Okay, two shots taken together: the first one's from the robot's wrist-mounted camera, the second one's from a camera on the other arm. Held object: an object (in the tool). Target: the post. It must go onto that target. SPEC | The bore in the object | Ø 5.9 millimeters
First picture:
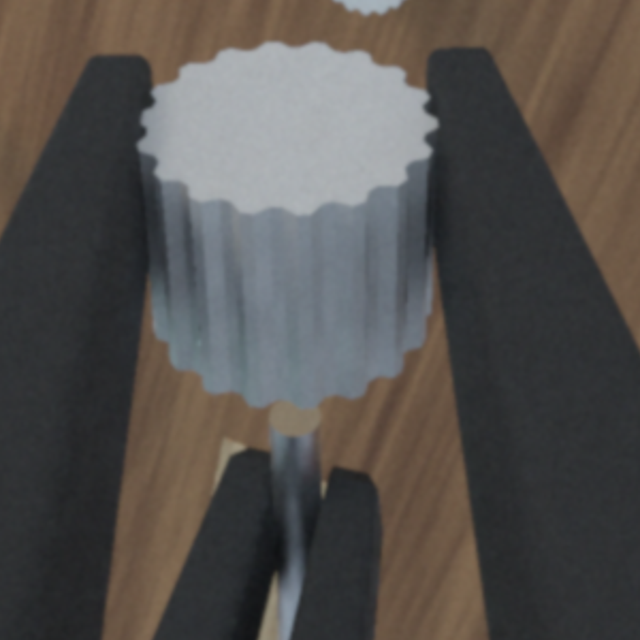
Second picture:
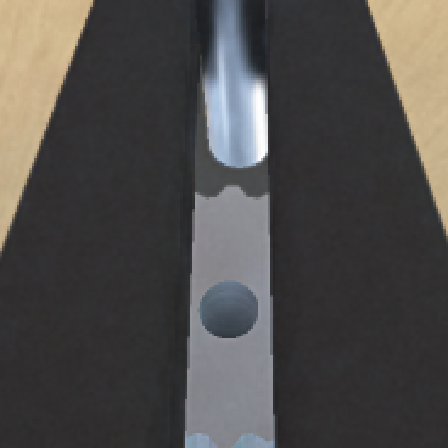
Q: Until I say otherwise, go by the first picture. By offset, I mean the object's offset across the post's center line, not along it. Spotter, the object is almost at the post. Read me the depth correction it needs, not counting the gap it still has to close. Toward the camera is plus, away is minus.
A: -7 mm
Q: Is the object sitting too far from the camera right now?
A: No
